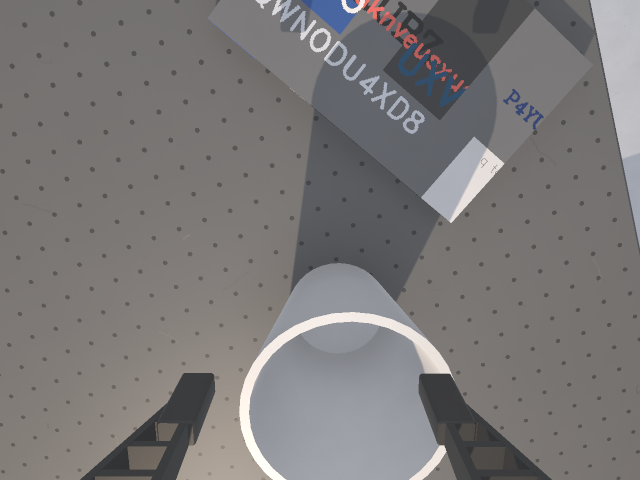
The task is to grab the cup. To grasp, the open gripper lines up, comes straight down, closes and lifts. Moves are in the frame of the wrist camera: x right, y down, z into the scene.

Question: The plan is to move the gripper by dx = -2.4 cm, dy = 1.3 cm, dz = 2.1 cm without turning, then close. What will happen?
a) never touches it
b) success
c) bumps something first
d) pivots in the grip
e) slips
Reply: b

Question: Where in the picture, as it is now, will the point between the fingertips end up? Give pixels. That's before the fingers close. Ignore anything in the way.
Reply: (253, 400)

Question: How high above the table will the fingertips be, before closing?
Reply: 9.1 cm
